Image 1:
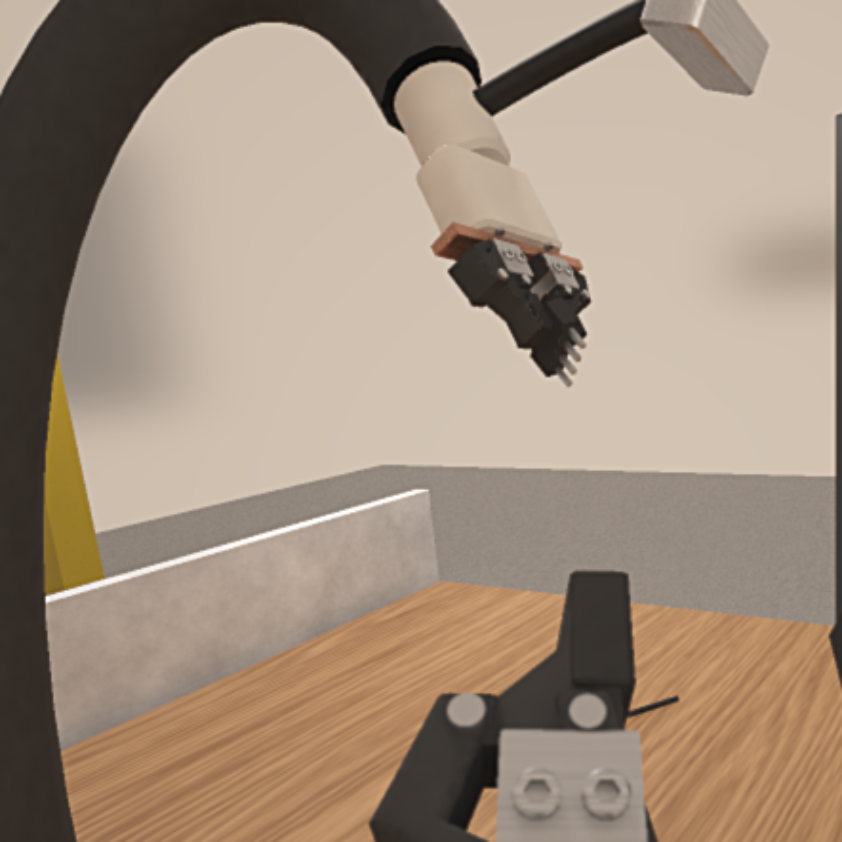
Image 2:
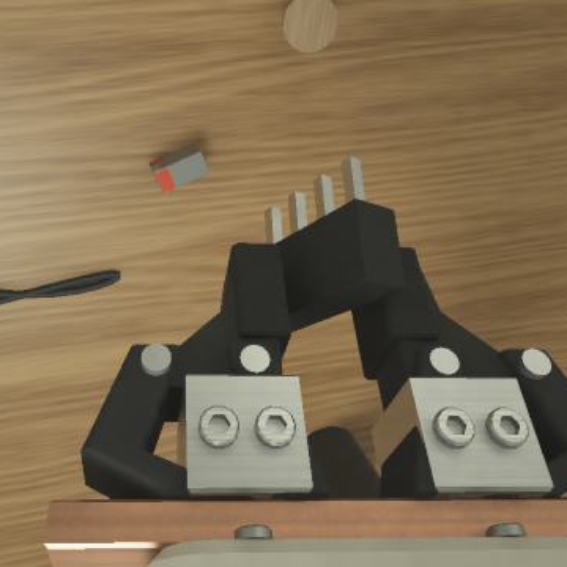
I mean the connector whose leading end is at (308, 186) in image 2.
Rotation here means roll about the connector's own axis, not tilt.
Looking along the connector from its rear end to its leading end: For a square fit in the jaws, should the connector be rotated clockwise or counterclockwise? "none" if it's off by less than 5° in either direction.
counterclockwise
